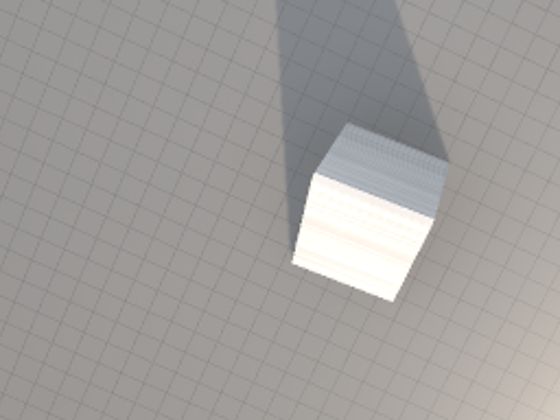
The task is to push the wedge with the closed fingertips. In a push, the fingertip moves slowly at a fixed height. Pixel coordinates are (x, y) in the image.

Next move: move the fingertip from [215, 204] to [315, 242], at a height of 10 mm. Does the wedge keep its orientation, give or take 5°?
No

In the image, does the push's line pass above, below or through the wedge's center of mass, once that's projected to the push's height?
Below it

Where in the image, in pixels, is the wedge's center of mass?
[370, 210]

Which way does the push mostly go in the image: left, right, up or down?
right
